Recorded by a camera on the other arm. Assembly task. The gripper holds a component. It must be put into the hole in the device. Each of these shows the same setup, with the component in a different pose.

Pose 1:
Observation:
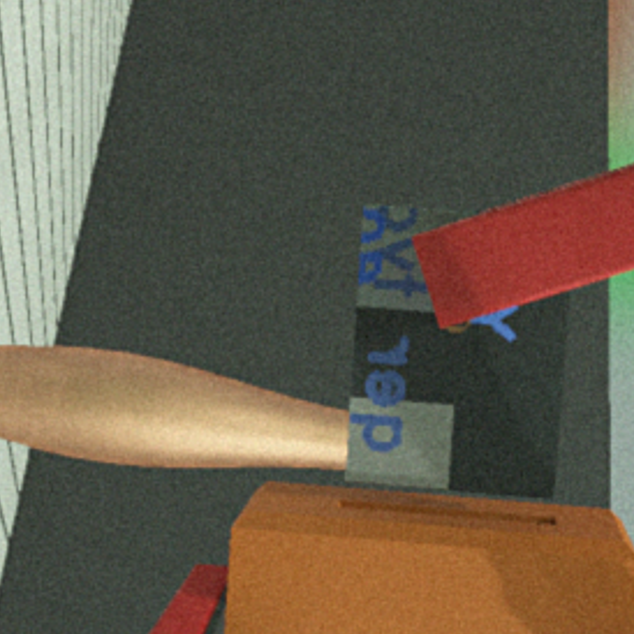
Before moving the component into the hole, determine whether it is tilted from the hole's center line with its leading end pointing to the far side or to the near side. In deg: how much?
0°
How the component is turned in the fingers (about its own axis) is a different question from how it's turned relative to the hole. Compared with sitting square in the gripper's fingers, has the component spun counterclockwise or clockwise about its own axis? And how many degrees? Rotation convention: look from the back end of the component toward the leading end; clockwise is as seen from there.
0°
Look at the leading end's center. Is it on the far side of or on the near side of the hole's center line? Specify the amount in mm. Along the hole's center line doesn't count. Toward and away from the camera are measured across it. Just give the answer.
0.0 mm
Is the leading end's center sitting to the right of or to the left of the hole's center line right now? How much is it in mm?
0.0 mm
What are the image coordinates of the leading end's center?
(449, 488)
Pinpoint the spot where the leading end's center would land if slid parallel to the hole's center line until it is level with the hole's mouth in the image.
(447, 512)
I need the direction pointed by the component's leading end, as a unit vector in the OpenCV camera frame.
[-0.07, 1.00, 0.04]
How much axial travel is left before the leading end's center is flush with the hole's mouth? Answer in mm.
2.8 mm

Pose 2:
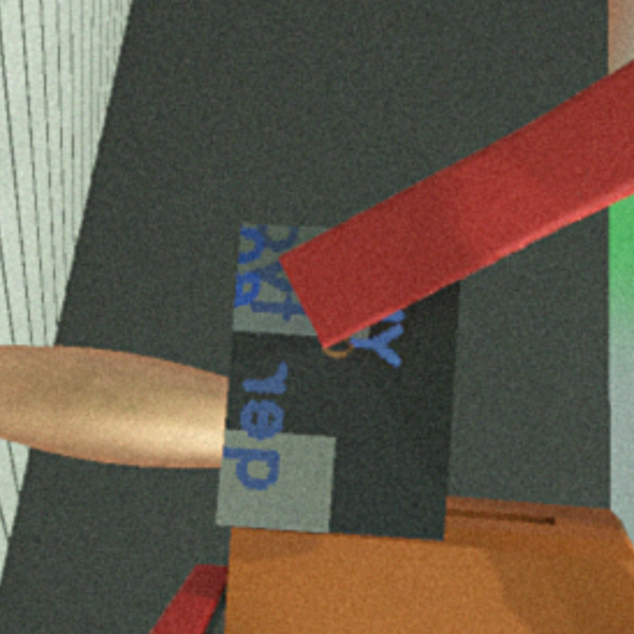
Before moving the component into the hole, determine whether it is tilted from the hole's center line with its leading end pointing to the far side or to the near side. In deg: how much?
near side, 10°
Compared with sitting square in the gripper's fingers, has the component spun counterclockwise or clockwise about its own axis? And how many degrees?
0°
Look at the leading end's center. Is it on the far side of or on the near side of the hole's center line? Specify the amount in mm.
near side, 12.2 mm
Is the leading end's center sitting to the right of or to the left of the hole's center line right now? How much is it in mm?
left, 12.7 mm
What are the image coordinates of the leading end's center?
(330, 531)
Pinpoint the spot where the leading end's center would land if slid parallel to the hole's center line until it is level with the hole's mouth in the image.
(330, 535)
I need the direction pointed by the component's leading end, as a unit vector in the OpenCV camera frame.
[-0.07, 0.99, -0.13]
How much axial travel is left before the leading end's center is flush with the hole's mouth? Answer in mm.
0.4 mm

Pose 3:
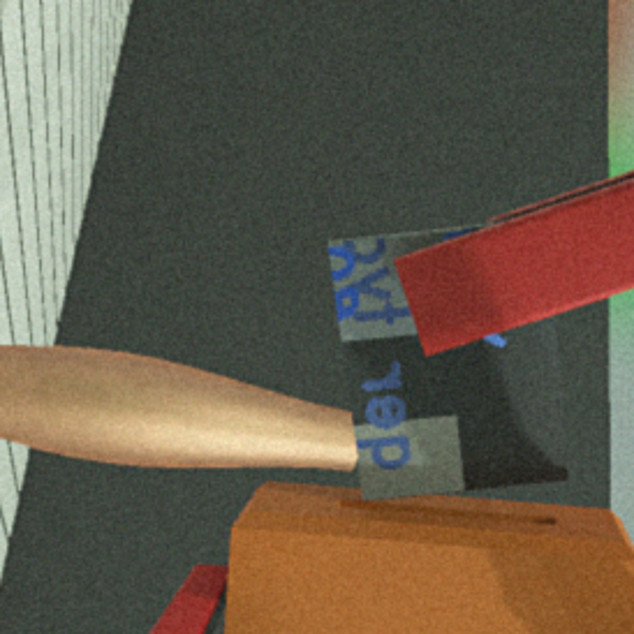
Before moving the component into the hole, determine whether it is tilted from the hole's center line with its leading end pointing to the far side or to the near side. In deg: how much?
far side, 16°
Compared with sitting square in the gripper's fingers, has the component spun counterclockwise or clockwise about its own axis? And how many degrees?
clockwise, 3°
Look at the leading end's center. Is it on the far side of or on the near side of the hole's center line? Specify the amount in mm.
far side, 2.5 mm
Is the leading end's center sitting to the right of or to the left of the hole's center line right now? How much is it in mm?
right, 1.9 mm
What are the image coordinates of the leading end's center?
(465, 487)
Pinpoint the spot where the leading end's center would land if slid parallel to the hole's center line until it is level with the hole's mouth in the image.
(463, 507)
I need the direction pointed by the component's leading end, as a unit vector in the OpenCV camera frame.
[0.11, 0.95, 0.30]
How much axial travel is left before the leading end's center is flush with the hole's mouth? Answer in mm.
2.5 mm

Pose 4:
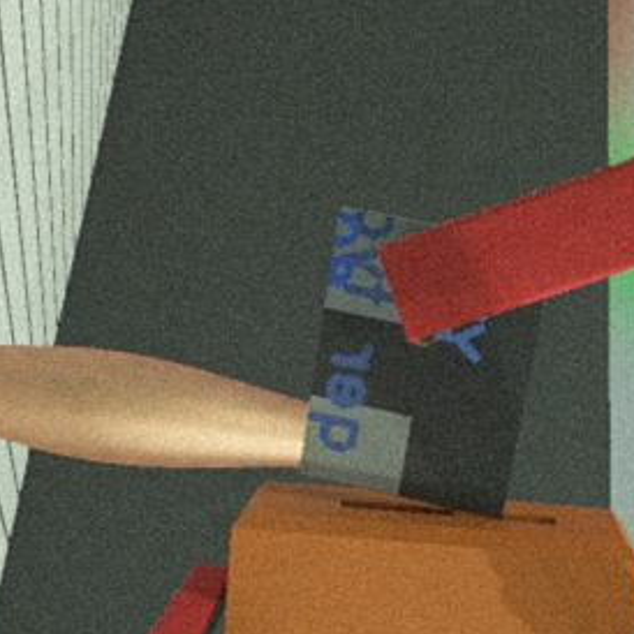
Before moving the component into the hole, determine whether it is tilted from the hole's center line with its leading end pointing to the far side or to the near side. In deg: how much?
far side, 9°
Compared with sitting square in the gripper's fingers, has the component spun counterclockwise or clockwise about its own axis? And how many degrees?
clockwise, 3°
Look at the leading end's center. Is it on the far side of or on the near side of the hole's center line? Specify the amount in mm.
far side, 0.1 mm
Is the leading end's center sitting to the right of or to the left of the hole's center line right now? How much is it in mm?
left, 5.6 mm
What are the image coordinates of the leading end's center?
(400, 494)
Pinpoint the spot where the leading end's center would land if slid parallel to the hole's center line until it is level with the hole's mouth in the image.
(399, 508)
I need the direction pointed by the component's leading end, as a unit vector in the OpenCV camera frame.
[-0.17, 0.96, 0.20]
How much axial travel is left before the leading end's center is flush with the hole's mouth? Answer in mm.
1.7 mm

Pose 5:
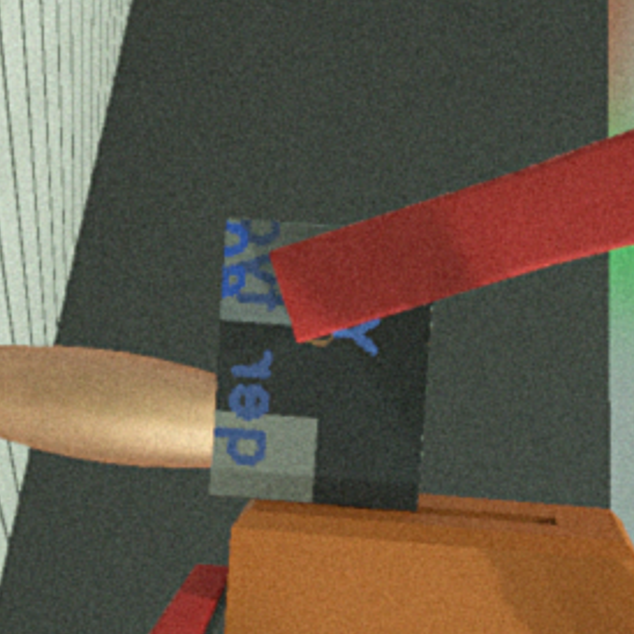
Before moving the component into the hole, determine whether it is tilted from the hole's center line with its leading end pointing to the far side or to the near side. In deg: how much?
0°
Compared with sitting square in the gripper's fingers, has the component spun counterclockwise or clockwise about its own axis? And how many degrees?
0°
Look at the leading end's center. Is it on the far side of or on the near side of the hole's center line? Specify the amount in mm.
0.0 mm
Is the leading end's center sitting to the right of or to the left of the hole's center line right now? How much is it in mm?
left, 15.4 mm
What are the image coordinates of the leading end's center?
(313, 501)
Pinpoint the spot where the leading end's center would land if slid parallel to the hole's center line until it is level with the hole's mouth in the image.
(313, 503)
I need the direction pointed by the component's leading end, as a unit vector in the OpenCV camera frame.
[-0.07, 1.00, 0.04]
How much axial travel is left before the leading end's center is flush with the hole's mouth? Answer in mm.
0.2 mm

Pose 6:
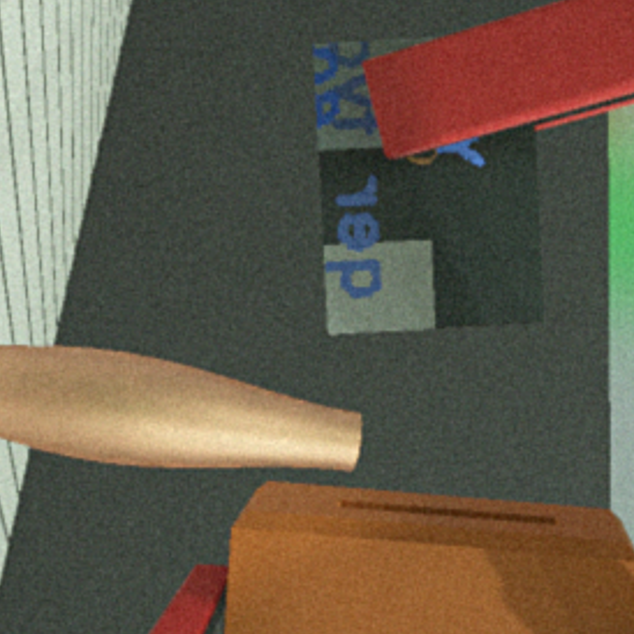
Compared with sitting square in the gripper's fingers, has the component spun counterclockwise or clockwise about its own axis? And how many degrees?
counterclockwise, 13°
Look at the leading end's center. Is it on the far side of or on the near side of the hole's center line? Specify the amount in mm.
near side, 3.6 mm
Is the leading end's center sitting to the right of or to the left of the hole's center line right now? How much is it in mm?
left, 2.8 mm
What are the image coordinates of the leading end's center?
(435, 327)
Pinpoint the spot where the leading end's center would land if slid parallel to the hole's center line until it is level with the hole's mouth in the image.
(422, 518)
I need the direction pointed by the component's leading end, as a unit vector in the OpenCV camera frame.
[0.05, 1.00, 0.04]
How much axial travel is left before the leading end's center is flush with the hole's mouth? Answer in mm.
21.7 mm

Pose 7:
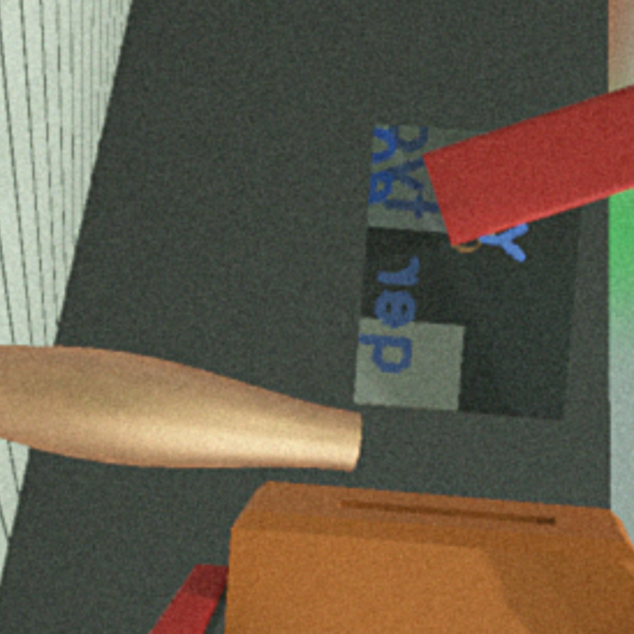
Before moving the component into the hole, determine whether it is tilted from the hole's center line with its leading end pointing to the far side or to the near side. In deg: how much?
0°
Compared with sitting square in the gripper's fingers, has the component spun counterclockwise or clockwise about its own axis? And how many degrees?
0°
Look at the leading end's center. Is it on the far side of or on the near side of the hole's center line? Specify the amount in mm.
0.0 mm
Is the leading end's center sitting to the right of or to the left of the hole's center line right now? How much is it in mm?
right, 0.4 mm
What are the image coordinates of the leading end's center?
(458, 410)
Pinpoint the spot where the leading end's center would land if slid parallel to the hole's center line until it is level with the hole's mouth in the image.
(451, 512)
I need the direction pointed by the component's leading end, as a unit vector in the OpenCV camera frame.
[-0.08, 1.00, 0.04]
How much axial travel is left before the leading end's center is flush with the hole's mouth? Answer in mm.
11.9 mm

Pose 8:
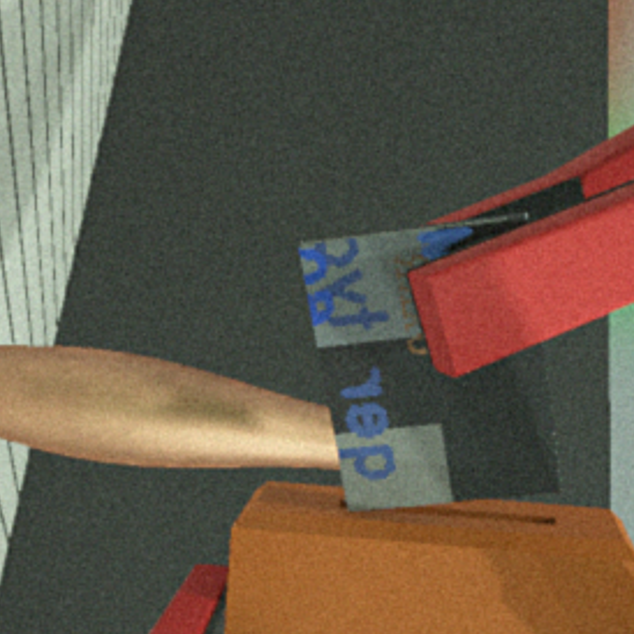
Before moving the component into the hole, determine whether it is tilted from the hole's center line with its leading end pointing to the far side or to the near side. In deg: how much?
far side, 16°
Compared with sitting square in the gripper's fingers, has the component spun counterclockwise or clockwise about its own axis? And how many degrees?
clockwise, 32°
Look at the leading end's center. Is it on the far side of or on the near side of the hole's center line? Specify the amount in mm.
near side, 3.7 mm
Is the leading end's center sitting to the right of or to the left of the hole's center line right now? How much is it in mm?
right, 0.7 mm
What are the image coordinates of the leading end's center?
(454, 498)
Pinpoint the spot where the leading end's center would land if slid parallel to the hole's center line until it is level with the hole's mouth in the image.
(452, 521)
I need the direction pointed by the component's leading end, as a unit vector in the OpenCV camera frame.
[0.15, 0.94, 0.29]
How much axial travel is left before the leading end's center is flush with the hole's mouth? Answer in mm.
2.7 mm
